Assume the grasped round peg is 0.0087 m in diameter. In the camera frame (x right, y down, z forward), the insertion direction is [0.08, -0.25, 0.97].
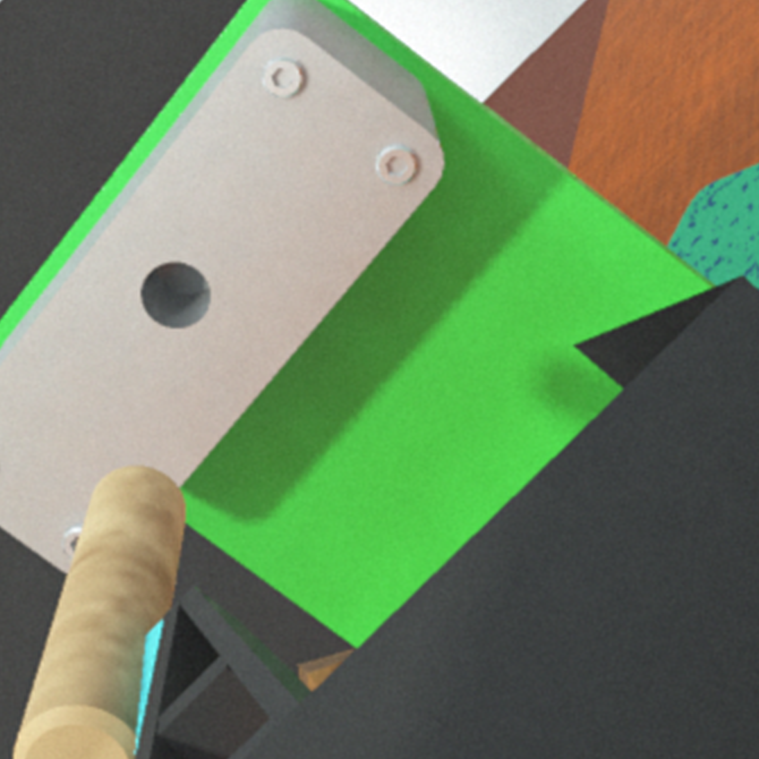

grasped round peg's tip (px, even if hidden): (139, 505)
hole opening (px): (175, 295)
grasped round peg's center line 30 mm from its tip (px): (92, 707)
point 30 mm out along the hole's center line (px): (142, 389)
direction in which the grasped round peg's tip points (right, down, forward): [0.05, -0.24, 0.97]
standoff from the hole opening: 53.0 mm
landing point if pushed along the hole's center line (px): (198, 306)
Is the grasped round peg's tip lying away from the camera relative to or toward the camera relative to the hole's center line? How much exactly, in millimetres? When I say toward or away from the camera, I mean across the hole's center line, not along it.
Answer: away, 0.5 mm
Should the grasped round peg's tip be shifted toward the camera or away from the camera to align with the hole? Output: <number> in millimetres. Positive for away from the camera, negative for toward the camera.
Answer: -0.5
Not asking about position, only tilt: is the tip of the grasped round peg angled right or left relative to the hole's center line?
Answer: left
